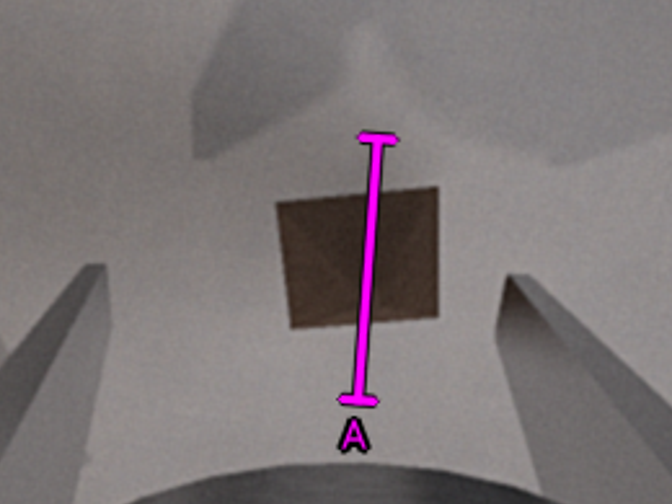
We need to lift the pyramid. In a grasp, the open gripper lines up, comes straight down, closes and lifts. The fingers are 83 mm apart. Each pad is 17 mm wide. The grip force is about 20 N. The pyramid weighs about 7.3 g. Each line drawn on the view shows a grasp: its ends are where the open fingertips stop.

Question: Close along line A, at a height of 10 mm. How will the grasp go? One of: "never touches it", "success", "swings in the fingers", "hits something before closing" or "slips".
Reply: slips
